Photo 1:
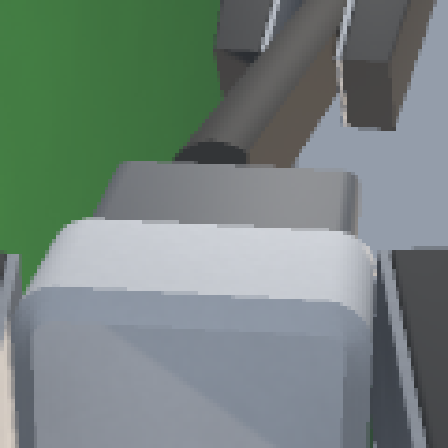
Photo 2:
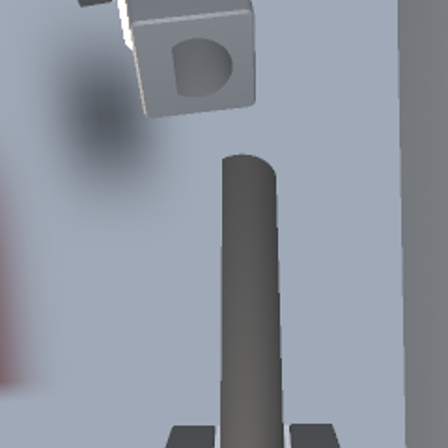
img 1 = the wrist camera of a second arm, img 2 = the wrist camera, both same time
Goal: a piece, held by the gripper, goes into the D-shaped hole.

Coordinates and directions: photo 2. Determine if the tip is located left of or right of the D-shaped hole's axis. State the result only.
right

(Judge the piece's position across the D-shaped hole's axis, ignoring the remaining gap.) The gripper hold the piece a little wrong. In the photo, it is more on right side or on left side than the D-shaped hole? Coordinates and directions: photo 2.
Right side

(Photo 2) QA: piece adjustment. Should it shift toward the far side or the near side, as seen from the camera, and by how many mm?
Near side, 1.2 mm

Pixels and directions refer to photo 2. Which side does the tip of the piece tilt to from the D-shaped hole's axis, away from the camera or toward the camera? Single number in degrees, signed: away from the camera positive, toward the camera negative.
3

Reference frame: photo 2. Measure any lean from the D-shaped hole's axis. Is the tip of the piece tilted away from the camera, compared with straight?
Yes

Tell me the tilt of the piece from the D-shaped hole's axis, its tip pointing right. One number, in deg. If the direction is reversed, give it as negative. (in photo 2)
8

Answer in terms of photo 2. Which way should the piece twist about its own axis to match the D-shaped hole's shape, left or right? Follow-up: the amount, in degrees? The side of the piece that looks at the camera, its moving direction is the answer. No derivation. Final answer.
0°
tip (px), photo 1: (216, 193)
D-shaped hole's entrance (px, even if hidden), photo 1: (235, 278)
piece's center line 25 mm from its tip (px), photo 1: (277, 109)
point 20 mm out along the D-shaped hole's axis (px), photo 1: (257, 194)
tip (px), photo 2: (242, 179)
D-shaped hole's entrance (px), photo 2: (196, 69)
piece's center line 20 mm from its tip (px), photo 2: (243, 289)
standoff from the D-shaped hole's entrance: 22.1 mm
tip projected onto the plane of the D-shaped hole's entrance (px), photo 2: (221, 70)
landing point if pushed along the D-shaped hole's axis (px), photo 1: (186, 285)

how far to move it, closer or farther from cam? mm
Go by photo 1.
closer, 1.8 mm

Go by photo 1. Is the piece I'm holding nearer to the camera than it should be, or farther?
It's farther than it should be.

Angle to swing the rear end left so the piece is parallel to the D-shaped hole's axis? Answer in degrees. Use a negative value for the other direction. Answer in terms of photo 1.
8
